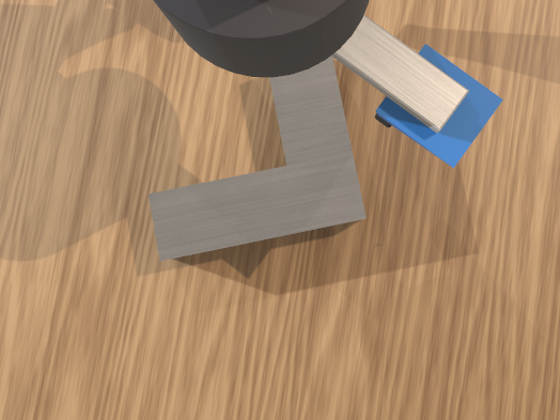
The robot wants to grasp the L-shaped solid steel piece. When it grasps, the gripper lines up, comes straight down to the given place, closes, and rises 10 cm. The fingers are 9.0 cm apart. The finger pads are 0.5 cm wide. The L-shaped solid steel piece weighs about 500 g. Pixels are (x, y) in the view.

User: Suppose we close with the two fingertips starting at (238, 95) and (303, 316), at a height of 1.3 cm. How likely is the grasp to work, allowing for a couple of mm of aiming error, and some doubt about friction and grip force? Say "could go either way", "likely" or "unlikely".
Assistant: likely
